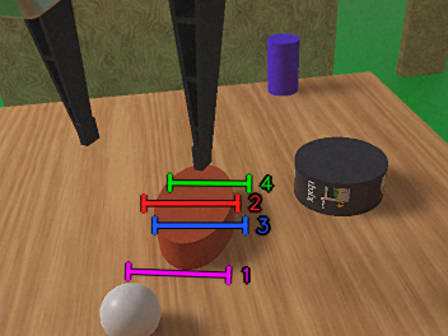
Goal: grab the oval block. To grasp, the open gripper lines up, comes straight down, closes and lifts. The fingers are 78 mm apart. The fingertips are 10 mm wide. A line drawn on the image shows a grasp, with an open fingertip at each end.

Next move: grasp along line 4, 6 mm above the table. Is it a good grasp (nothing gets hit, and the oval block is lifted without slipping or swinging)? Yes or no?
No
